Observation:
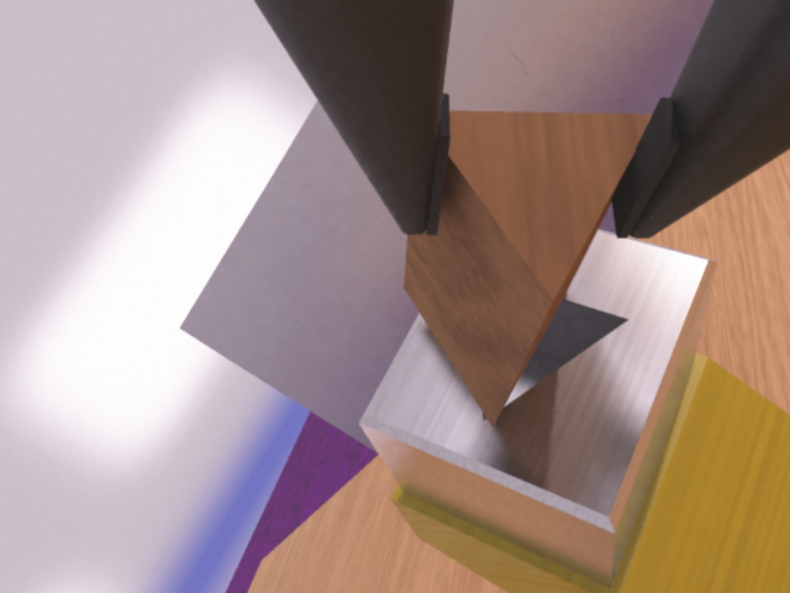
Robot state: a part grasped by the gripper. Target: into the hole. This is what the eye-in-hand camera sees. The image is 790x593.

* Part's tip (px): (487, 332)
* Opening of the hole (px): (525, 333)
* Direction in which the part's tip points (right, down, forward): [-0.02, 0.43, 0.90]
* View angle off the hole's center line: 29.1°
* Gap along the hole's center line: 2.7 mm
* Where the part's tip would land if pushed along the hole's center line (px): (489, 340)

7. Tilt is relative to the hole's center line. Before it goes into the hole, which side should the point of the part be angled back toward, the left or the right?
It should be angled back toward the right.

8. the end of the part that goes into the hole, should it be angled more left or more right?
right

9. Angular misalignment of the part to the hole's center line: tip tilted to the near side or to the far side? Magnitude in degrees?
Far side, 7.9°

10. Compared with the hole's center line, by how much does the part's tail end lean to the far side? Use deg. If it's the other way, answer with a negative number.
-7.9

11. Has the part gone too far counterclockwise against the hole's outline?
Yes

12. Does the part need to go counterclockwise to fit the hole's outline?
No

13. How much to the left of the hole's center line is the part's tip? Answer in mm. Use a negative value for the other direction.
+6.5
